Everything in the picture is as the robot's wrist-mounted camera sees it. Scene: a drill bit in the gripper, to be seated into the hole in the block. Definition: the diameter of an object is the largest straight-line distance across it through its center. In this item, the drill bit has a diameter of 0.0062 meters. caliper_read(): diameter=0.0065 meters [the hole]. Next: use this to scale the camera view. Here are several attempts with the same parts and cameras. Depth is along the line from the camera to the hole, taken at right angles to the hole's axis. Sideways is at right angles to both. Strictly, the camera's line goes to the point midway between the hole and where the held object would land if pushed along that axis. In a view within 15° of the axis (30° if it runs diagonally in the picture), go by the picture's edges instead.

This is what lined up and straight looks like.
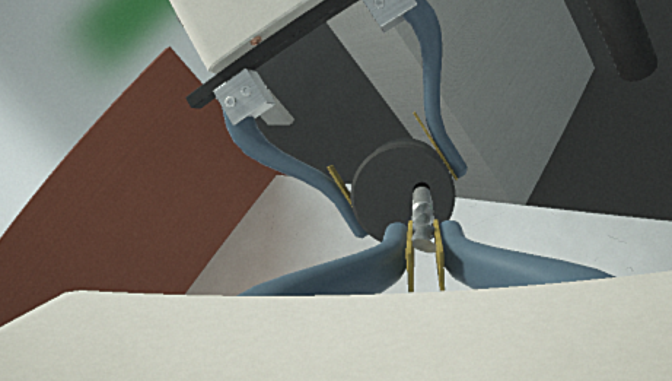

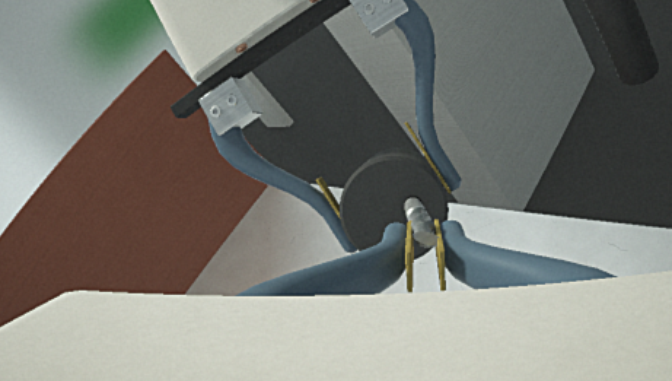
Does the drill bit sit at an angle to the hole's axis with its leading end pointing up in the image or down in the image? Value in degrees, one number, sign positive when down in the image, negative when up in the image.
4

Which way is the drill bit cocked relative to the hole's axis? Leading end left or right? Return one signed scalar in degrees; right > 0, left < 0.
-3

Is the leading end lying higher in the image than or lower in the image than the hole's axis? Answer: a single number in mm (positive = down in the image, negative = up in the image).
0

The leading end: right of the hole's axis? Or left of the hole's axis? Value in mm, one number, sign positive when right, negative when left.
0

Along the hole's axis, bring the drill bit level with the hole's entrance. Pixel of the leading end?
[413, 204]

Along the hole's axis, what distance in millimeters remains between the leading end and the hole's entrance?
Hard to tell when looking along the axis: about 0 to 13 mm. A side view would help.

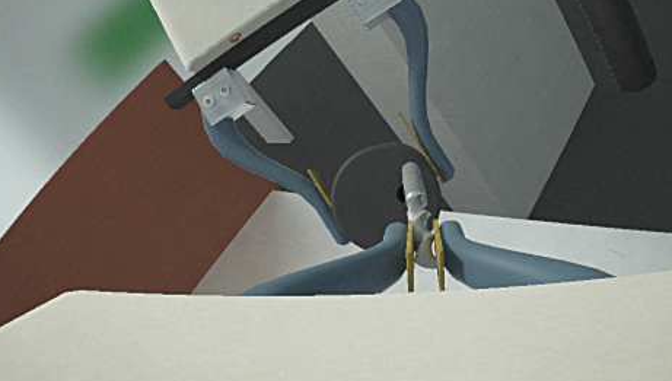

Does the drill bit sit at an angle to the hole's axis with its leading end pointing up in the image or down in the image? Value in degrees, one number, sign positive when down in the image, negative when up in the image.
-12

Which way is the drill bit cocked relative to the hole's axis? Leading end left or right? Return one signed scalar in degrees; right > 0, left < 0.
-4

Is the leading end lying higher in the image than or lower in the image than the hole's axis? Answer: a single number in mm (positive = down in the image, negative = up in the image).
-8

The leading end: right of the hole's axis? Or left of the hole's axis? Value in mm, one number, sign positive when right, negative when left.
2

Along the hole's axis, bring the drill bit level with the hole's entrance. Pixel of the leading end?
[410, 170]

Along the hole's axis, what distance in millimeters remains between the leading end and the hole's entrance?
Hard to tell when looking along the axis: about 0 to 12 mm. A side view would help.

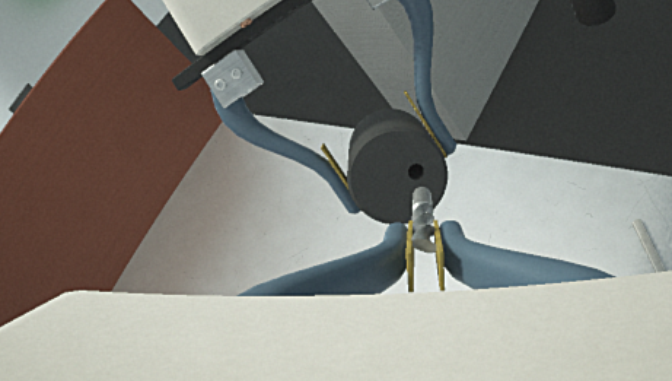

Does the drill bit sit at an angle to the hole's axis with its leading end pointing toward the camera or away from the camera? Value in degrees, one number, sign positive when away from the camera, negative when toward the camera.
11

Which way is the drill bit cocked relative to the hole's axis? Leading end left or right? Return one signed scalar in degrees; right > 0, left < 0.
3

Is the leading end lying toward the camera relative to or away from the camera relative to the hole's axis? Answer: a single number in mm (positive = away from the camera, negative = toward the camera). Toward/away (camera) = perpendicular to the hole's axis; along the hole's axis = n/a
3

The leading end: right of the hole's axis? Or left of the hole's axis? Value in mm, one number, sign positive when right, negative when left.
-1

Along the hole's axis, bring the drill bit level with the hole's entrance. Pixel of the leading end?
[415, 179]

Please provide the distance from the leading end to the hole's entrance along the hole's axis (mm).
21 mm

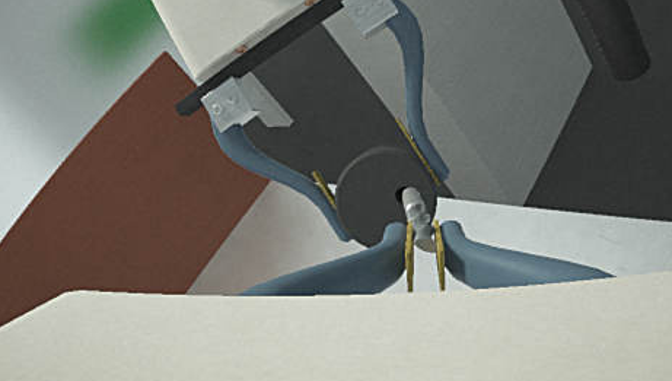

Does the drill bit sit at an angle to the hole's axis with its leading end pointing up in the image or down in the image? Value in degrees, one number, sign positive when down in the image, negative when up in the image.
0

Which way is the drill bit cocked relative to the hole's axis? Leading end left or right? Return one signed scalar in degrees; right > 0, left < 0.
-4

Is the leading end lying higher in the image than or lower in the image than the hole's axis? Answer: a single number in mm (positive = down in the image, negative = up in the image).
-2

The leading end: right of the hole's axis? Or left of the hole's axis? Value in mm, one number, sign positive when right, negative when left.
3

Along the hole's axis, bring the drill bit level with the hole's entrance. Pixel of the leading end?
[411, 190]

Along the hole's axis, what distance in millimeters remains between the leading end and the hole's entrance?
Hard to tell when looking along the axis: about 4 to 26 mm. A side view would help.

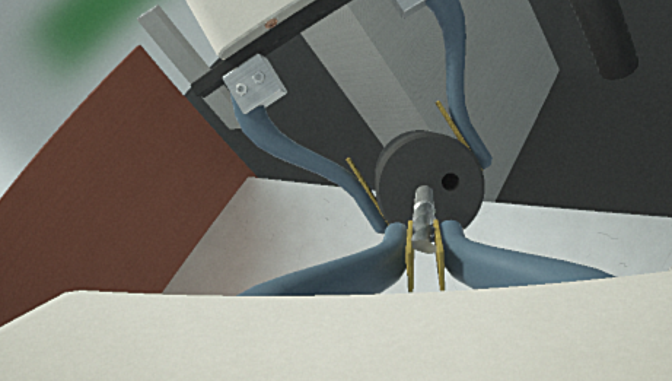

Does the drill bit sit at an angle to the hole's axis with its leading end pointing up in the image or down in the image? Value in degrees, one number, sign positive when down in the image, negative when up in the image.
-1

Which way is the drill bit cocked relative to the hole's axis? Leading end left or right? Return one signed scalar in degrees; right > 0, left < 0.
5

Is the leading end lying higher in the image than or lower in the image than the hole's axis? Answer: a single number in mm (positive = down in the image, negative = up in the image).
4

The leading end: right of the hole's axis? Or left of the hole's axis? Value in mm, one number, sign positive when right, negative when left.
-10

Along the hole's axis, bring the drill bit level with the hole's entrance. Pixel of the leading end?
[423, 193]

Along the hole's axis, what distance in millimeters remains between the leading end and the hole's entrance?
Hard to tell when looking along the axis: about 0 to 13 mm. A side view would help.
